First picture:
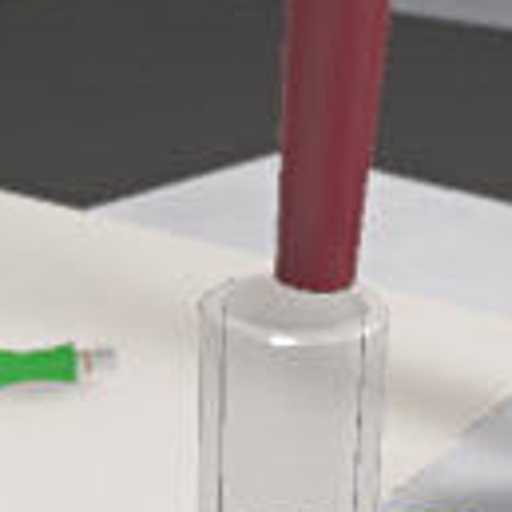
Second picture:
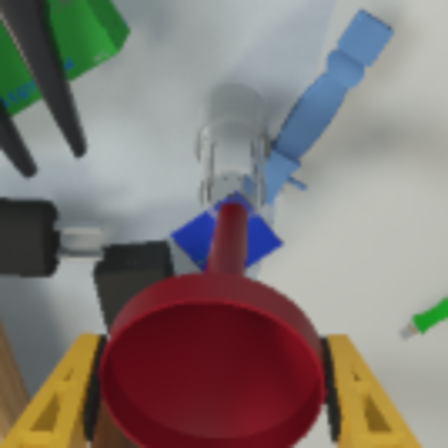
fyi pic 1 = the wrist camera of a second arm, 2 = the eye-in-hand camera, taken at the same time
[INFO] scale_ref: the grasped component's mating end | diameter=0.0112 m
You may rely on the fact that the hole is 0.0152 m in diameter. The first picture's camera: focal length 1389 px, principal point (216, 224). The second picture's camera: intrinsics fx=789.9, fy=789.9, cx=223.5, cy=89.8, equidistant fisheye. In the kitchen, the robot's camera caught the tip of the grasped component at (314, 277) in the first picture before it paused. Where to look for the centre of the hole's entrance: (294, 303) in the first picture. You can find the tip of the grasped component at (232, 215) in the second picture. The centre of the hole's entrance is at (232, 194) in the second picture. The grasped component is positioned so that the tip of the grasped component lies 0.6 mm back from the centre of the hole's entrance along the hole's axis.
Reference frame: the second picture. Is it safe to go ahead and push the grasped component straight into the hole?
No. Swing the grasped component's tail end 3 degrees right, pivoting on its leading end. Move the grasped component 7 mm toward the camera. Then push it straight in.
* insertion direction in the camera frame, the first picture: [-0.01, 0.95, 0.32]
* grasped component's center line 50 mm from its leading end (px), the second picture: (221, 308)
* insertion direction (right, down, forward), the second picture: [0.01, -0.33, 0.94]
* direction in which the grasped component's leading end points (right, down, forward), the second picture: [0.07, -0.31, 0.95]
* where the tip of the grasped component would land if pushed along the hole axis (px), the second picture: (232, 214)
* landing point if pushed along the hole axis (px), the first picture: (314, 282)
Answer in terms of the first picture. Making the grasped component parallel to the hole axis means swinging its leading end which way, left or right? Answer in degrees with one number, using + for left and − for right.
-2
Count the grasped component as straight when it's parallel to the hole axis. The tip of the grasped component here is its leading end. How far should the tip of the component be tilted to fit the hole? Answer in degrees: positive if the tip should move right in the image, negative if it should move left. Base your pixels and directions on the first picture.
+2°
